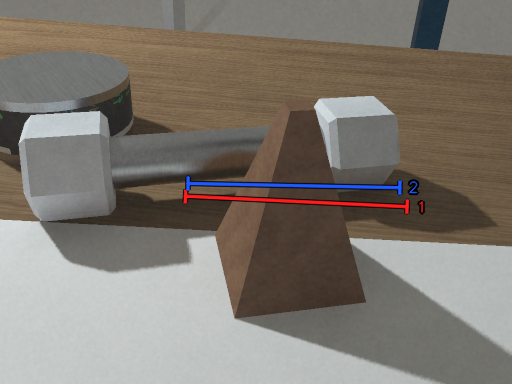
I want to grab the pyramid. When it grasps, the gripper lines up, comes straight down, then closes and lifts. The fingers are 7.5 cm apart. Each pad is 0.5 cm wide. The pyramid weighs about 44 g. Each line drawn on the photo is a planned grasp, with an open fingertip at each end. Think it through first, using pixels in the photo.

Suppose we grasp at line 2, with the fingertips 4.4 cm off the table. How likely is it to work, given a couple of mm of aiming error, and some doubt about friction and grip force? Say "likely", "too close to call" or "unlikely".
Open fingertips: (188, 183) and (399, 187)
Way in: clear.
The fingers overlap it by 2.4 cm from their tips.
Width at the pads: 2.5 cm
Once gripped, the pads press on it about 20° from head-on.
Weight: about 44 g
Center of mass: (288, 224), 0.8 cm horizontally from the middle of where it's gripped
The pads can hold that.
Answer: likely
